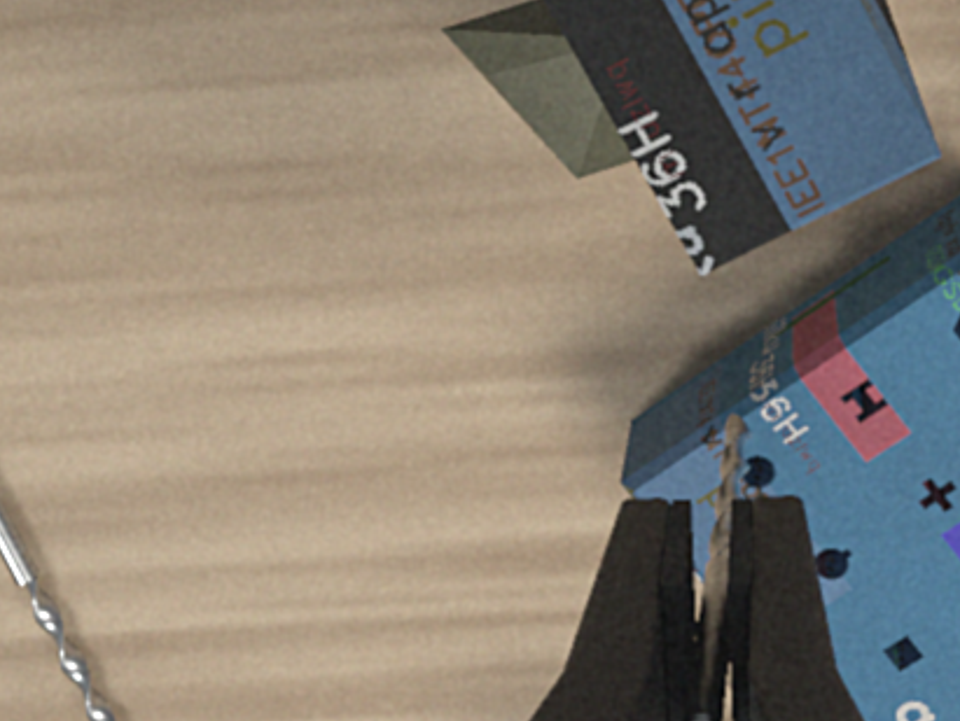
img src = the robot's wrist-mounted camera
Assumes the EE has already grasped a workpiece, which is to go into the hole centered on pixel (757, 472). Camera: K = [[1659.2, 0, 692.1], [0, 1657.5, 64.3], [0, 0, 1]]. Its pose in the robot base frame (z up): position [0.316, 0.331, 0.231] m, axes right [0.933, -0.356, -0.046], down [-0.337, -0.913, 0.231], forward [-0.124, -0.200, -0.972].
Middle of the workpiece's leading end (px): (740, 424)
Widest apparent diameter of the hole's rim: 34 px
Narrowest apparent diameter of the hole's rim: 31 px
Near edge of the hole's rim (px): (758, 456)
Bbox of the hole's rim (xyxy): [740, 456, 774, 487]
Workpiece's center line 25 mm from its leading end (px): (726, 533)
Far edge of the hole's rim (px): (757, 487)
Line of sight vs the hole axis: 27°
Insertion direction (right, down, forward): [0.05, -0.23, 0.97]
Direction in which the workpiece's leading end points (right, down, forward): [0.08, -0.24, 0.97]
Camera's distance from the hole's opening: 20.8 cm
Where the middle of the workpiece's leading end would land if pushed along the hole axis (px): (740, 405)
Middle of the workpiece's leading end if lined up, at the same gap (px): (757, 492)
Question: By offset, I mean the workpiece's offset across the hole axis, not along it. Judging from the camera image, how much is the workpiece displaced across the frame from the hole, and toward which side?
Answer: 2 mm toward the left
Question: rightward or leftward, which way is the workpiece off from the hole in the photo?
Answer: leftward
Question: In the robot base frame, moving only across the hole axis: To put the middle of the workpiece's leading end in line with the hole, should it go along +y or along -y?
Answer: -y
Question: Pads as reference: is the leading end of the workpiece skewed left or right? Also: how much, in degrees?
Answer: 2° right
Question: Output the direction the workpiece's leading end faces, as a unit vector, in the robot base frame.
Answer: [0.04, -0.01, -1.00]
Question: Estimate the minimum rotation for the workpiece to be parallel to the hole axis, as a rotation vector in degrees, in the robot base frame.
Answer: [0, 2, 0]
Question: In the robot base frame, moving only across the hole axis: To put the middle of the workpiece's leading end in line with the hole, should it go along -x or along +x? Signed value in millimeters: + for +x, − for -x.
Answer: -1
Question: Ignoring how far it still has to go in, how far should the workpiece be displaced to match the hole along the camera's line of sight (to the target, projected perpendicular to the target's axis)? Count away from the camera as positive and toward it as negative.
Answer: +9 mm
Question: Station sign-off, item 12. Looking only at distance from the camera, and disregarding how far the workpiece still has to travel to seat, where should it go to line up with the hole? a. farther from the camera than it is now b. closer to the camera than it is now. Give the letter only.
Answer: a
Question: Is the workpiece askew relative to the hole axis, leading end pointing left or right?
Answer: Right
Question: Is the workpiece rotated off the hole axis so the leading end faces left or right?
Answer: Right
